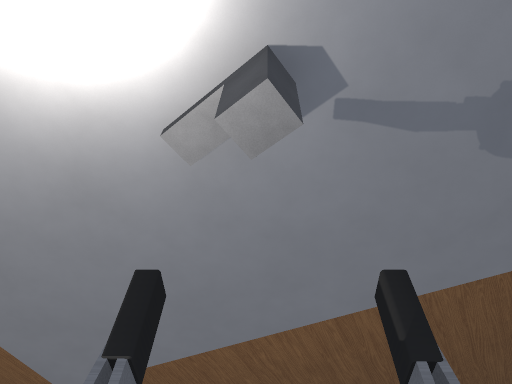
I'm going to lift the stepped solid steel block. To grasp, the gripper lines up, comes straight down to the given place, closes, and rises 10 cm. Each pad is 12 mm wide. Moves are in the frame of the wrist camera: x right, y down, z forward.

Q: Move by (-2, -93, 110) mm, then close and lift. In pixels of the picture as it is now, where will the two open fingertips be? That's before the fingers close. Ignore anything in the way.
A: (202, 96) and (318, 94)

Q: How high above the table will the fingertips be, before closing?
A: 35 mm

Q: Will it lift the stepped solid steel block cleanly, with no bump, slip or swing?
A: Yes

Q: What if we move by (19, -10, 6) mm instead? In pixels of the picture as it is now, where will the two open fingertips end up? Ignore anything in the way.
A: (220, 253) and (425, 253)

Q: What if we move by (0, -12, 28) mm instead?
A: (179, 238) and (355, 238)

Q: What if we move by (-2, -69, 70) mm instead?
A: (191, 122) and (331, 121)

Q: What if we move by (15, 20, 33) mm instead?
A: (216, 309) and (386, 310)

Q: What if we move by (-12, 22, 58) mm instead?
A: (167, 300) and (314, 300)

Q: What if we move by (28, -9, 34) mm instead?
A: (246, 244) and (416, 244)

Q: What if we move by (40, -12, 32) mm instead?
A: (274, 239) and (446, 238)
